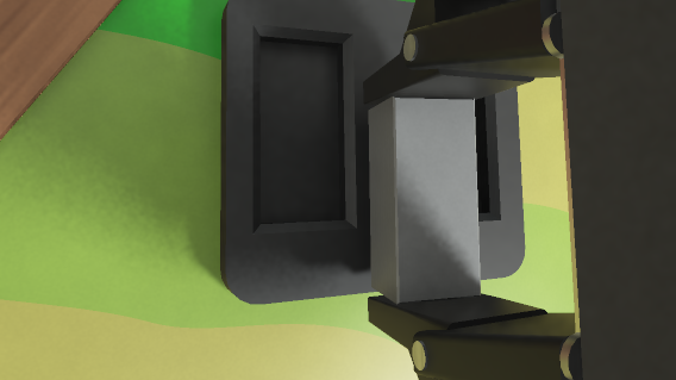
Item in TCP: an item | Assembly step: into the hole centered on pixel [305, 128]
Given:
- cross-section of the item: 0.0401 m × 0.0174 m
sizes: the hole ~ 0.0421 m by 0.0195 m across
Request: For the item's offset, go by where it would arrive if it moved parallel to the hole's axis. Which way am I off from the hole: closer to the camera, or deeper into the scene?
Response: Deeper into the scene.
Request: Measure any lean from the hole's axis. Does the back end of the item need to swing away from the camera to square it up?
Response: Yes
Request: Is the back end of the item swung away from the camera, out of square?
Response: No
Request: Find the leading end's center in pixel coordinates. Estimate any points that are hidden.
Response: (405, 196)
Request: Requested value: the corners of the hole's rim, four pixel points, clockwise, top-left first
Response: (261, 33), (345, 41), (348, 220), (262, 224)
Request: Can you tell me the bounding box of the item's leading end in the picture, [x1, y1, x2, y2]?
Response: [369, 112, 441, 284]
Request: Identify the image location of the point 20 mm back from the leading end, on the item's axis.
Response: (434, 197)
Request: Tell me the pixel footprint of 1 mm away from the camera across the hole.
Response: 4.3
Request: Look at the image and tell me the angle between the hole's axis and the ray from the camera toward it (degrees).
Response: 17°
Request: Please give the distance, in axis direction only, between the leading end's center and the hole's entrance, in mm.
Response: 4.9 mm
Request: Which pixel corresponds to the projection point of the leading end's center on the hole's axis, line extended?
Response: (312, 125)
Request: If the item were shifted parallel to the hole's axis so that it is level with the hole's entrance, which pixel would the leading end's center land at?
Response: (397, 196)
